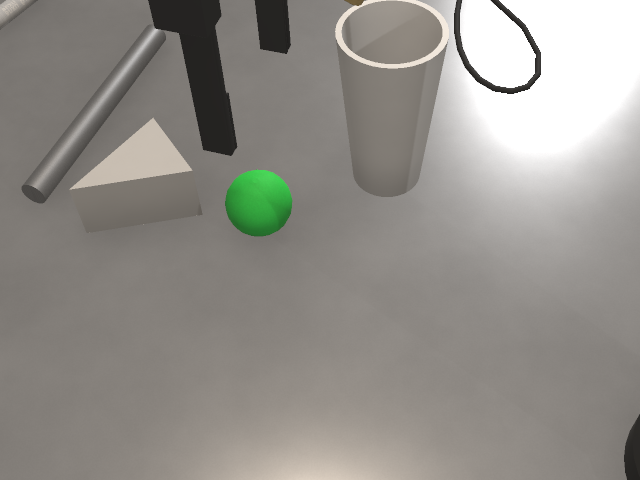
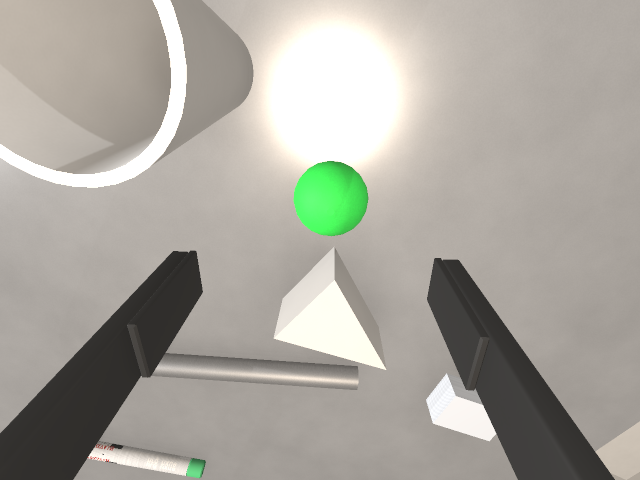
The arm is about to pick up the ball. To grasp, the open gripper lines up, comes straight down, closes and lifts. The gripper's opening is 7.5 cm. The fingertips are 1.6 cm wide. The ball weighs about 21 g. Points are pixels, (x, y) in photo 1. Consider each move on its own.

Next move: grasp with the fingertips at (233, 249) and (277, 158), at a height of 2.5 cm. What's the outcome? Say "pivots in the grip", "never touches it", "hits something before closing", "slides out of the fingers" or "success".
success

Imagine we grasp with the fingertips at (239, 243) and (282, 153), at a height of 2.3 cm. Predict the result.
It's held firmly, and lifts cleanly.
